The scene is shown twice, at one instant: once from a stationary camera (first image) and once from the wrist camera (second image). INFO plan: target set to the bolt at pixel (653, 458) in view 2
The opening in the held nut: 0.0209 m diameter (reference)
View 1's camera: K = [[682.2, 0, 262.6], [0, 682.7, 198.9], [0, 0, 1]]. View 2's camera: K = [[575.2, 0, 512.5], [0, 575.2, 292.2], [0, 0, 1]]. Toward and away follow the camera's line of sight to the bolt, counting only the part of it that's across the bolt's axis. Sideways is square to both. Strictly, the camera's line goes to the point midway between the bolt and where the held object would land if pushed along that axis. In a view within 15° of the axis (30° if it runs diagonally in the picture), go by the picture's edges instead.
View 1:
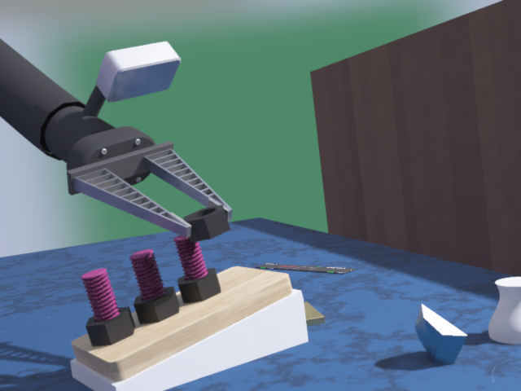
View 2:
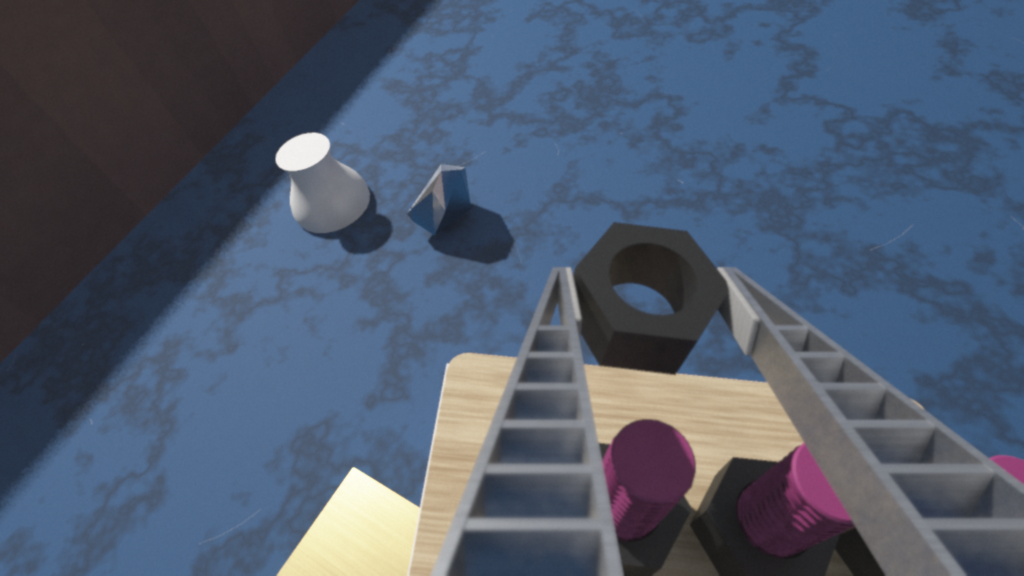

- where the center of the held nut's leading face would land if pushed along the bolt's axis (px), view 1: (210, 236)

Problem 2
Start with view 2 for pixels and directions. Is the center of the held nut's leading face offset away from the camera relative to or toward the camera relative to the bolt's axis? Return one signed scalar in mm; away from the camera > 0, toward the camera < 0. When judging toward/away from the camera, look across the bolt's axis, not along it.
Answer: 31.9

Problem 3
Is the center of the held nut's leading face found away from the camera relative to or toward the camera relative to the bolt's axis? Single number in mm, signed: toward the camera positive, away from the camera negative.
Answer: -31.9
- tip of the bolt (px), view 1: (184, 235)
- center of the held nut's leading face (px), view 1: (210, 233)
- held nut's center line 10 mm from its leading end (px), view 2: (645, 294)
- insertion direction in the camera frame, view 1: [0.26, 0.95, 0.18]
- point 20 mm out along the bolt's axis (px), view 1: (177, 212)
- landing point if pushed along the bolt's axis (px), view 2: (634, 320)
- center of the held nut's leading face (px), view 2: (635, 316)

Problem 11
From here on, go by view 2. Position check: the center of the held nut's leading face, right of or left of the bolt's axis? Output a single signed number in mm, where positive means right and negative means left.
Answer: -18.0

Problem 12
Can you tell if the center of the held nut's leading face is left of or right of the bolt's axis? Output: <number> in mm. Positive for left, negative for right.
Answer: 18.0
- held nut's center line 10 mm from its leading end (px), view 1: (206, 221)
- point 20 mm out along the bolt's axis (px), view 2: (676, 423)

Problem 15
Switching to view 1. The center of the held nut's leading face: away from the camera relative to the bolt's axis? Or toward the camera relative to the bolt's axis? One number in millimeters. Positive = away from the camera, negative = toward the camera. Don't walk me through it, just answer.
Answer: -30.7

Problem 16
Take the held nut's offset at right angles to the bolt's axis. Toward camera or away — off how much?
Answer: 30.7 mm toward the camera.
